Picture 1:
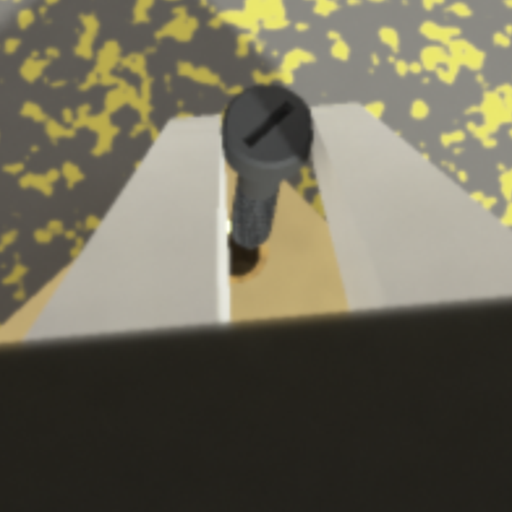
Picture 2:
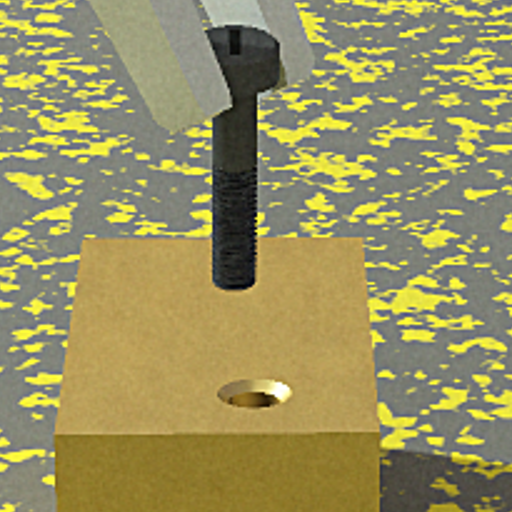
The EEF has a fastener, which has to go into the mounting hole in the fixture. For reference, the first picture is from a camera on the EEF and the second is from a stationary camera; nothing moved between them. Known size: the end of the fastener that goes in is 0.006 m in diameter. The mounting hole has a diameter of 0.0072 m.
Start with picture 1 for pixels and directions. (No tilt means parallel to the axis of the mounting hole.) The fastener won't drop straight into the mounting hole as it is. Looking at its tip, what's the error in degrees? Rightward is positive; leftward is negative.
-5°
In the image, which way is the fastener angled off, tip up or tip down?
Tip down
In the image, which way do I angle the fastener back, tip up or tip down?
Tip up
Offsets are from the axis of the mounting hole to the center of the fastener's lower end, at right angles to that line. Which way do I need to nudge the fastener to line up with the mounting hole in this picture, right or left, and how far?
Left, 3 mm
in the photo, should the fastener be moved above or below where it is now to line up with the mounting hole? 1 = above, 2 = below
1
